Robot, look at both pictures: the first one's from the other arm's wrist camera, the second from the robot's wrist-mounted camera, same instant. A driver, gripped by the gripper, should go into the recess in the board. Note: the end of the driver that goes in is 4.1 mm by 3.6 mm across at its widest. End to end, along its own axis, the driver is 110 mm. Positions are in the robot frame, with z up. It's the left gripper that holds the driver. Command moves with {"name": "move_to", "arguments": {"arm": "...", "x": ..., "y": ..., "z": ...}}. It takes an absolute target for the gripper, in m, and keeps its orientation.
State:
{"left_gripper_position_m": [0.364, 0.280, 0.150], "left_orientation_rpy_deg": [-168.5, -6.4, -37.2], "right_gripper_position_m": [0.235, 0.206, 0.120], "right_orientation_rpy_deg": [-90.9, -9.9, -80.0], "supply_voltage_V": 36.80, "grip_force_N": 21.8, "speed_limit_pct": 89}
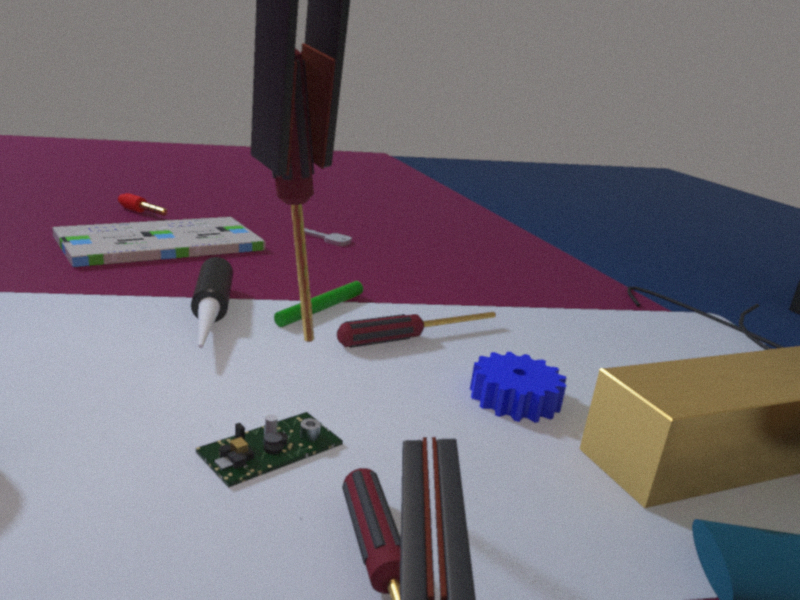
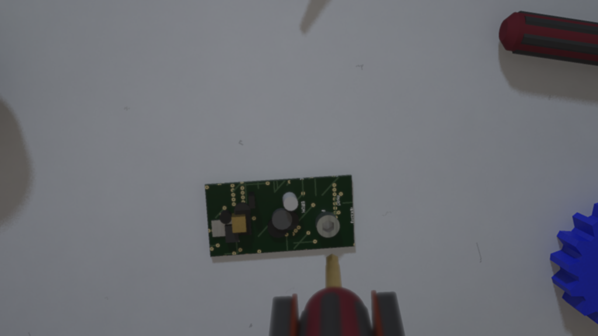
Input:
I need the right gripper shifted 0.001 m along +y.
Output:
{"name": "move_to", "arguments": {"arm": "right", "x": 0.235, "y": 0.207, "z": 0.120}}
